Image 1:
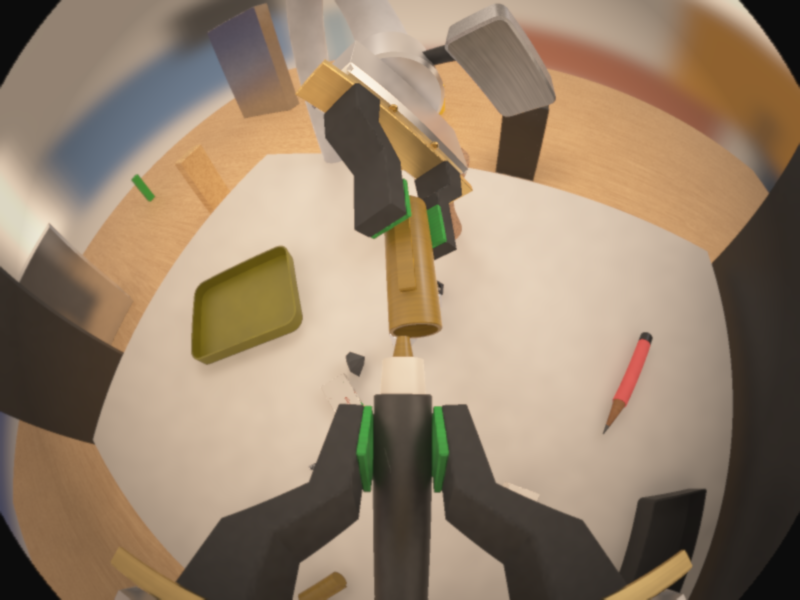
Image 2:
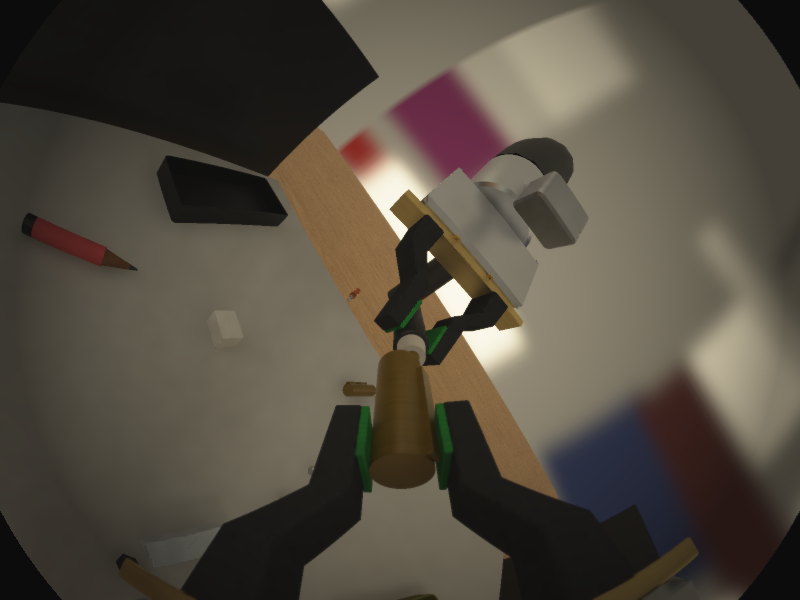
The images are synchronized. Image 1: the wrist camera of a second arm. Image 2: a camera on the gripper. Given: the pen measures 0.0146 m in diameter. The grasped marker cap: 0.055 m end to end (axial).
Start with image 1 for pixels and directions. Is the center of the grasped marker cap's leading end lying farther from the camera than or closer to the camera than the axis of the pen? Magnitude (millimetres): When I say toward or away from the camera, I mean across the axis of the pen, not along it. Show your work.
Image 1: leading end at [415, 331], pen at [403, 337]
Image 2: leading end at [399, 367], pen at [412, 365]
Let g be the gap along the axis, d the offset away from image 1's camera, and s the offset to the right in image 1
s ≈ 4.3 mm
In image 1 it looks 2.2 mm out along the axis: 0.97 g - 0.23 d + 0.01 s = 2.2
In image 2 it looks -5.8 mm across the axis (right is positive): -0.8 d - 0.6 s = -5.8
Solving: g = 3.2 mm, d = 4.0 mm
Answer: Farther, 4.0 mm
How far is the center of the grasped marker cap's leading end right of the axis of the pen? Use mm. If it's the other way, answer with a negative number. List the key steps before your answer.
Leading end at [415, 331], pen at [403, 337]
Gap along the axis ≈ 3.2 mm
Pushed straight on, it lands at [415, 340]
Its miss has a component of 12.7 px right
Scale that way ≈ 2.97 px/mm
Offset = 12.7 / 2.97 = 4.3 mm
Answer: 4.3
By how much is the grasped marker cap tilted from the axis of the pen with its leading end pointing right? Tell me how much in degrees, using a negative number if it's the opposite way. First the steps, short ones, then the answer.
Leading end at [415, 331]
30 mm back along its center line: [409, 257]
If it were straight, that would be at [414, 255]
The difference has a component of 5.5 px left
At about 2.58 px/mm, that's 5.5 / 2.58 = 2.1 mm
Its rear end leans asin(2.1 / 30) = 4° that way, so its leading end points right
Answer: 4
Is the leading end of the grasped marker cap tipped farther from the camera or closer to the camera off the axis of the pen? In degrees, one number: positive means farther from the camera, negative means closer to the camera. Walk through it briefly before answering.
Leading end at [415, 331]
30 mm back along its center line: [409, 257]
If it were straight, that would be at [414, 255]
The difference has a component of 1.5 px farther from the camera
At about 1.28 px/mm, that's 1.5 / 1.28 = 1.2 mm
Its rear end leans asin(1.2 / 30) = 2° that way, so its leading end points closer to the camera
Answer: -2
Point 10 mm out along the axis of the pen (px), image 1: [403, 309]
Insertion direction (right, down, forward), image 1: [-0.01, 0.93, -0.36]
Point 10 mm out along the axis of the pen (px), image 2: [413, 376]
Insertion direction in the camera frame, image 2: [0.00, -0.27, 0.96]
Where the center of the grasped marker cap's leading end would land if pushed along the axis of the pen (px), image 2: [399, 364]
